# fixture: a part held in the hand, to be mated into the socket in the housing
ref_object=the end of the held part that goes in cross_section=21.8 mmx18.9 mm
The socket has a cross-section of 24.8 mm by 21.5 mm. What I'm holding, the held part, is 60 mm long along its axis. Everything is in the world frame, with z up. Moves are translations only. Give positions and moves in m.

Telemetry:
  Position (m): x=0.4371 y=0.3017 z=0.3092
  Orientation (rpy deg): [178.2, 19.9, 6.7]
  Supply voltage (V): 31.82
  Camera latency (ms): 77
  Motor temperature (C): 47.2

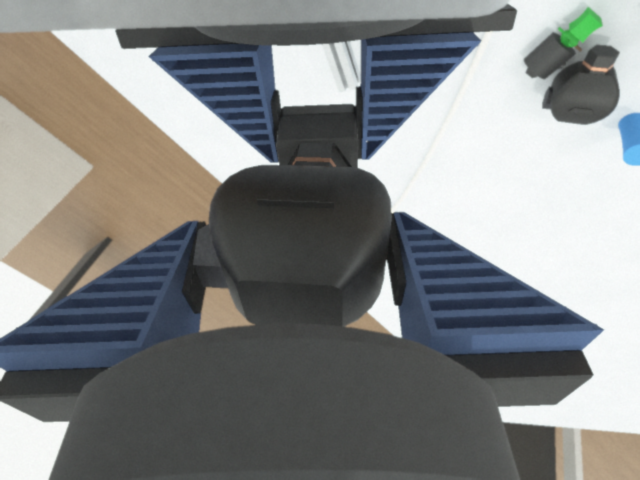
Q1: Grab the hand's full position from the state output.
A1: x=0.4371 y=0.3017 z=0.3092

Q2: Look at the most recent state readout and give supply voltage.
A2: 31.82 V

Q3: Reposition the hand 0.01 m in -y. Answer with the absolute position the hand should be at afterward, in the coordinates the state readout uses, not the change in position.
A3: x=0.4371 y=0.2917 z=0.3092
